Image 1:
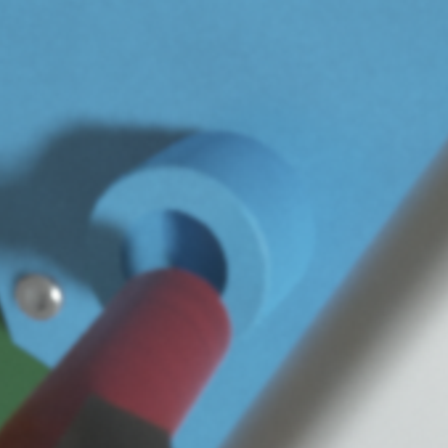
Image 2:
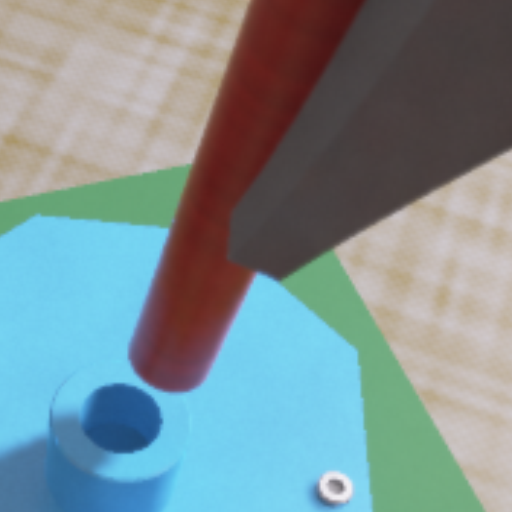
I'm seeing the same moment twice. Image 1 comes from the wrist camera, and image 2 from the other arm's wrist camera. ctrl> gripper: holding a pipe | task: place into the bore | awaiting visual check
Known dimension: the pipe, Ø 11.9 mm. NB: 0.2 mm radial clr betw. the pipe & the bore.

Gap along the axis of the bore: 13.7 mm

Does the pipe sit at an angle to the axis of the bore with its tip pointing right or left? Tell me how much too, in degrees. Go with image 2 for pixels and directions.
Left, 6°

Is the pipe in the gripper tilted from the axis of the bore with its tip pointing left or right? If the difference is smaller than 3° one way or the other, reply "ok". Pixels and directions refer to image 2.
Left
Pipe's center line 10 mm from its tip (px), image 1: x=138, y=370
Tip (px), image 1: x=172, y=325
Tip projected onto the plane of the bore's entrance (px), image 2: x=156, y=410
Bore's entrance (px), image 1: x=173, y=265
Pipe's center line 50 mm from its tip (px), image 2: x=288, y=69
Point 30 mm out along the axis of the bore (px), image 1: x=40, y=372

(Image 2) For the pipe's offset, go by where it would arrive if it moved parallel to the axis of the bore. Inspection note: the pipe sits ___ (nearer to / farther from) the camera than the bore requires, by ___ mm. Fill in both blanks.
Farther from, 2.6 mm
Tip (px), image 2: x=169, y=357
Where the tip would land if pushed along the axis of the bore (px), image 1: x=222, y=279

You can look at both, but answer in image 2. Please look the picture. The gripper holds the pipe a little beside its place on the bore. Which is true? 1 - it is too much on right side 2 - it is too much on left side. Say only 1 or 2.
1

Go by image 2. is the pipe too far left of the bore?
no
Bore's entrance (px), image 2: x=121, y=417
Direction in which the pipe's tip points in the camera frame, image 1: [0.22, -0.42, 0.88]
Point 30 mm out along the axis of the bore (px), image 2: x=145, y=287

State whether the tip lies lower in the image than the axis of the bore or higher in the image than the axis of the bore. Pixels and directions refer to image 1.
Lower

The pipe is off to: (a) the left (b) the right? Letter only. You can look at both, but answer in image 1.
b

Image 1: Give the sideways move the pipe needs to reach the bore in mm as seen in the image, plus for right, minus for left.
-5.5 mm
